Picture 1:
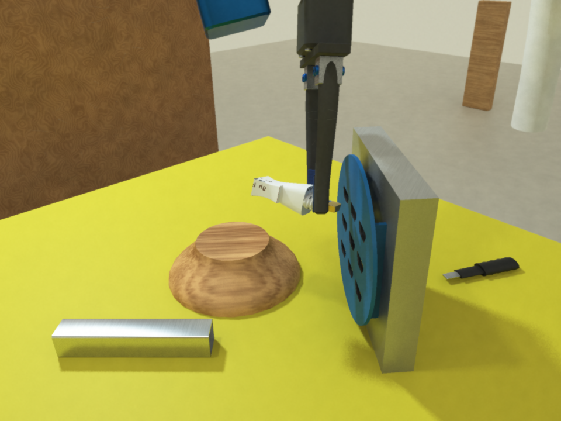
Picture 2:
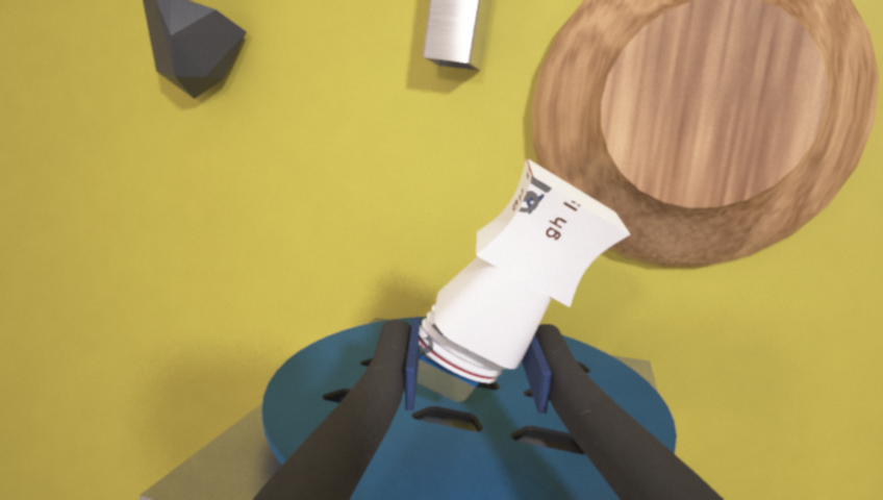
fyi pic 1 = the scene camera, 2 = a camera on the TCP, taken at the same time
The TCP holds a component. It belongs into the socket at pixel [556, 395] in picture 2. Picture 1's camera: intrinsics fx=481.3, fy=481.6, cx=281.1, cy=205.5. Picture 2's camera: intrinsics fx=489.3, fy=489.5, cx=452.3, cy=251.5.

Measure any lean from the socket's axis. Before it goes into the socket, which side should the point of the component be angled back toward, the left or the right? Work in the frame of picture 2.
It should be angled back toward the right.

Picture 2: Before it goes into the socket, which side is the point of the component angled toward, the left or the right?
It's angled toward the left.

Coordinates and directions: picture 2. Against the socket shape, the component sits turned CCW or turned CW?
CCW

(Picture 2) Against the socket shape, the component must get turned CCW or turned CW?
CW

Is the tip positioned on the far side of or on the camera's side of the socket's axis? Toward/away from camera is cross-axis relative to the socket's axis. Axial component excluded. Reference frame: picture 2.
Camera's side

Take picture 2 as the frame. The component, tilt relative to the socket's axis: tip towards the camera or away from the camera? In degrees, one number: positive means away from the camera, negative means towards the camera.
11

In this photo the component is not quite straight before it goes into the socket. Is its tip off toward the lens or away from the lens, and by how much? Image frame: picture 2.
Away from the lens, 11°

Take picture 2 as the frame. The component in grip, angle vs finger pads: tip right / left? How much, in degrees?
Left, 28°

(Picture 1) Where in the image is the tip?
[337, 208]

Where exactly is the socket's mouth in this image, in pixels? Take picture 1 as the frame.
[344, 223]

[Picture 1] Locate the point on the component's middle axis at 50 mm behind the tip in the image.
[274, 189]

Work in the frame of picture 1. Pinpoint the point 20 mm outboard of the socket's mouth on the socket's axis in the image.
[319, 224]

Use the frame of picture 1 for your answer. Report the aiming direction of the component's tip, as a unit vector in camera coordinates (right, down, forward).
[0.90, 0.27, -0.35]

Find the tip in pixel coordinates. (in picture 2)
[434, 384]

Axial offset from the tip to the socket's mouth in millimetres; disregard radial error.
12.0 mm

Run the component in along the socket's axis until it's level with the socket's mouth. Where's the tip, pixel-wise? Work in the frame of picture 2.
[432, 425]

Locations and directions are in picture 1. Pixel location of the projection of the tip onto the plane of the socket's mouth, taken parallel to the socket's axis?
[354, 207]

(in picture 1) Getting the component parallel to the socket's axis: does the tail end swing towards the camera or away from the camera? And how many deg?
Towards, 24°

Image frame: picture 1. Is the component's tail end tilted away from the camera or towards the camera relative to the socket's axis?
Away

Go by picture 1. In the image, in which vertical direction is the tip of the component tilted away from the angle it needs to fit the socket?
Down

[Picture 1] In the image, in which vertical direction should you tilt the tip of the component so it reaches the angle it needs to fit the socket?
Up
